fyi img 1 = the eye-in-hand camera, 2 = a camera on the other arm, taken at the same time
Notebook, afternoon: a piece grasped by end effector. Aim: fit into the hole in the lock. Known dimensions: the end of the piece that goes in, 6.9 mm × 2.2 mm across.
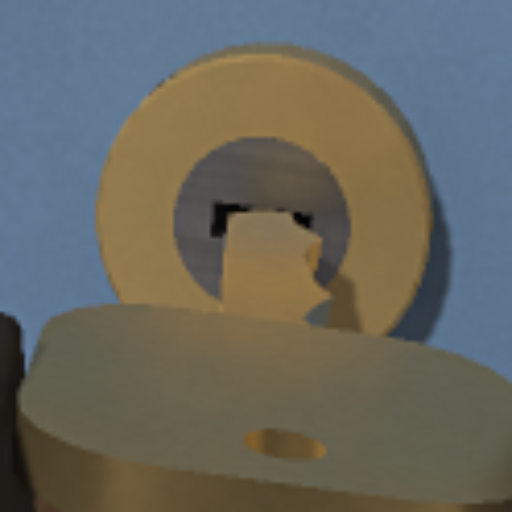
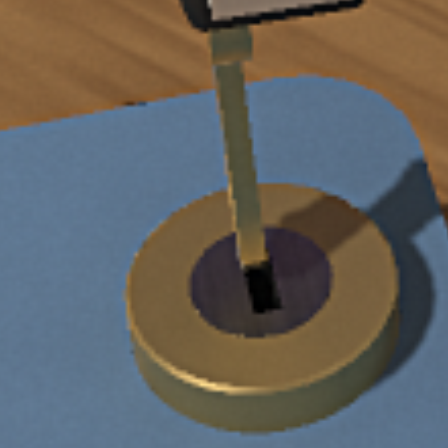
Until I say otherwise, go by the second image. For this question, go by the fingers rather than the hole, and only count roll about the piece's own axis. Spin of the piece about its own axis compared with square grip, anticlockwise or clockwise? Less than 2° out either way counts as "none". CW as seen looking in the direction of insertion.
Clockwise

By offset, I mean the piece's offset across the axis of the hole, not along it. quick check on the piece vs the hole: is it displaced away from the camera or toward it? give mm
away from the camera, 1 mm

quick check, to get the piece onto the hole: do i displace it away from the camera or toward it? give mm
toward the camera, 1 mm

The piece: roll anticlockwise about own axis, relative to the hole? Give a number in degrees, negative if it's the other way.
-2

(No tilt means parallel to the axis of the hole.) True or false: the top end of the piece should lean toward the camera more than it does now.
True

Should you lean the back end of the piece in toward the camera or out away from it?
toward

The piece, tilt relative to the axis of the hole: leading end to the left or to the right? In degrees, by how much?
0°

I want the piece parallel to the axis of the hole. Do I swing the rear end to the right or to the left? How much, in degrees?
0°

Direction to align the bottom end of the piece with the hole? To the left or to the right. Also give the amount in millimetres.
Right, 1 mm
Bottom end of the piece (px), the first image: [275, 226]
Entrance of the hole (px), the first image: [261, 225]
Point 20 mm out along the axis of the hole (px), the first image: [226, 295]
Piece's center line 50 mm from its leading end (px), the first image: [279, 476]
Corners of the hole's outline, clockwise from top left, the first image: [213, 201], [313, 214], [309, 249], [210, 236]
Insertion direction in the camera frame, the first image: [0.08, -0.29, 0.95]
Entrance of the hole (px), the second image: [261, 281]
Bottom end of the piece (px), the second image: [252, 261]
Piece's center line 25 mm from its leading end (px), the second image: [223, 44]
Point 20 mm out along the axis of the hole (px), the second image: [242, 129]
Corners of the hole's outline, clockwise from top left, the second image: [239, 254], [267, 248], [282, 308], [254, 314]
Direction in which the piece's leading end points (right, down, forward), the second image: [0.03, 0.79, 0.61]
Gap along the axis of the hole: 2 mm
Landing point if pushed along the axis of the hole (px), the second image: [253, 273]
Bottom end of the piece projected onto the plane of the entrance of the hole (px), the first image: [277, 221]
